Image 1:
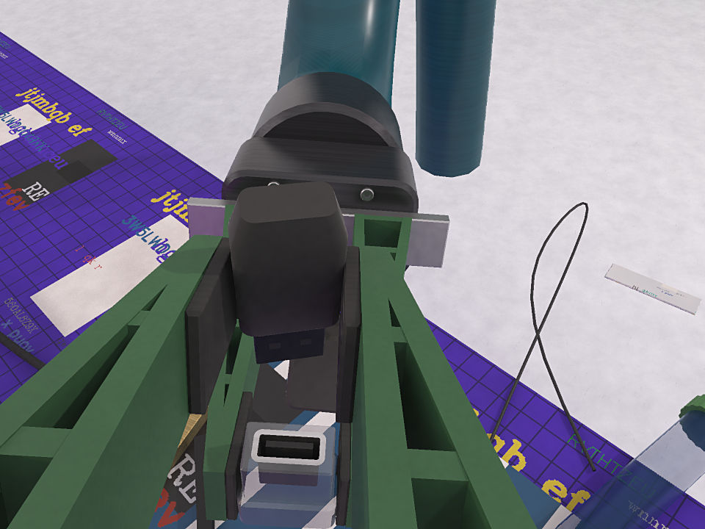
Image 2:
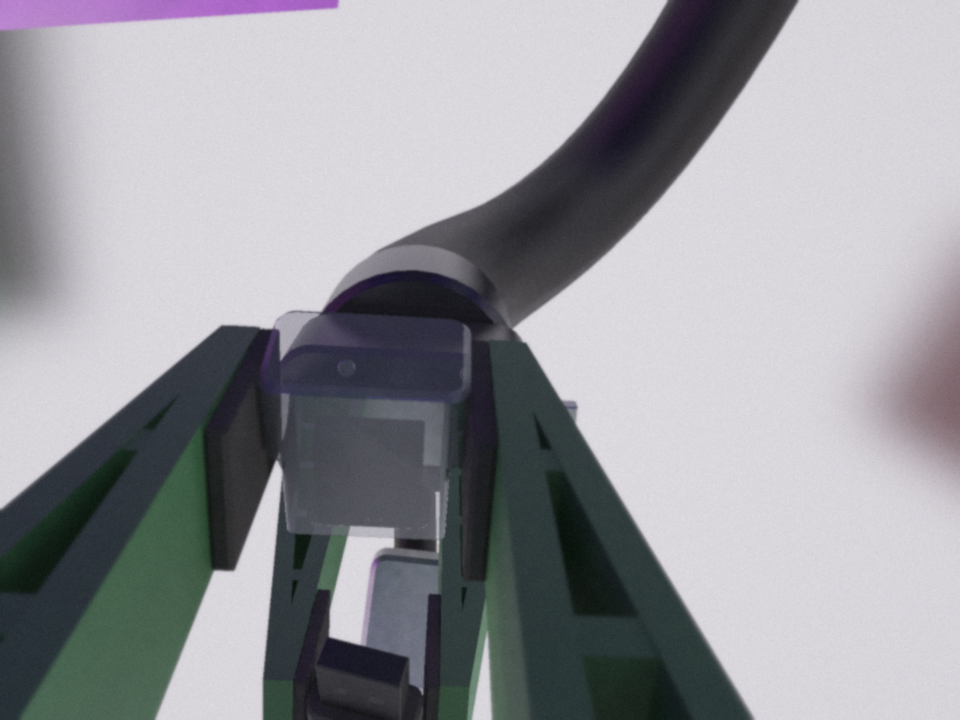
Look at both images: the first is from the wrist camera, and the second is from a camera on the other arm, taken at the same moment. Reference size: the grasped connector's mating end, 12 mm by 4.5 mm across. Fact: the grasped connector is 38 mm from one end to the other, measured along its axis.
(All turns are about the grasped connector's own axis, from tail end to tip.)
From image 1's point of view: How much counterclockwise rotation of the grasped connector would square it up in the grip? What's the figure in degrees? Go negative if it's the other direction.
-13
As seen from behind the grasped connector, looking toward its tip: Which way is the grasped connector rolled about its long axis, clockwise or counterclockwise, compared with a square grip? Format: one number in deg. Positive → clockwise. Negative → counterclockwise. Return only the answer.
-13
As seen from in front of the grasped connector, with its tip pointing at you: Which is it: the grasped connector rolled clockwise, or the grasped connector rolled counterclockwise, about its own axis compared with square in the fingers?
Clockwise
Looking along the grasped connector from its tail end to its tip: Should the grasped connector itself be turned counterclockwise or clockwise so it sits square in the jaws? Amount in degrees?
13° clockwise
